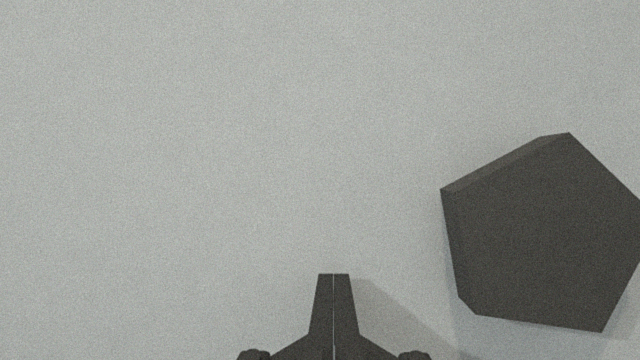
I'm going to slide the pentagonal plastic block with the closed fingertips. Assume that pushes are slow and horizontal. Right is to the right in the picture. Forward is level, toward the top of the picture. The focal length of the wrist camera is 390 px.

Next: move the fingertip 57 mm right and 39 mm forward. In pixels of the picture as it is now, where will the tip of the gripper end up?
[504, 173]

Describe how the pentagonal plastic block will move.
It slides, and turns clockwise by about 30° (seen from above).
